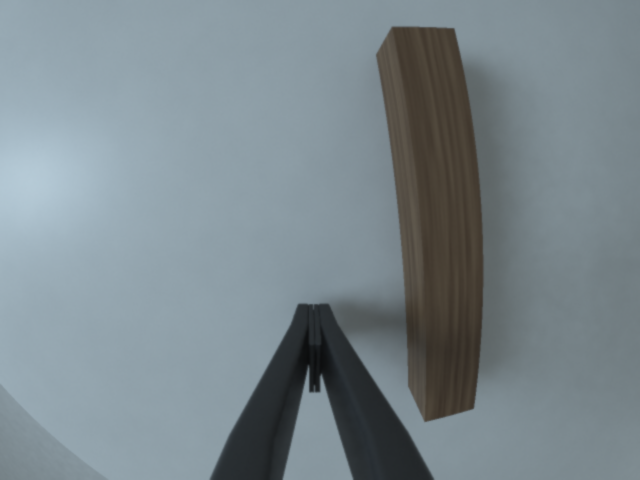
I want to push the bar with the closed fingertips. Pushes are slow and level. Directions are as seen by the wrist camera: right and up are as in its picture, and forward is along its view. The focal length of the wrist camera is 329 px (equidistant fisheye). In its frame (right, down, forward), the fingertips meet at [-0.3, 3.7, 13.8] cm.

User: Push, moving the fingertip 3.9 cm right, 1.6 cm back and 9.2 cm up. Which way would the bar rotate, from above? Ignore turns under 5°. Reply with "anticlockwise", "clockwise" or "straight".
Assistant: clockwise
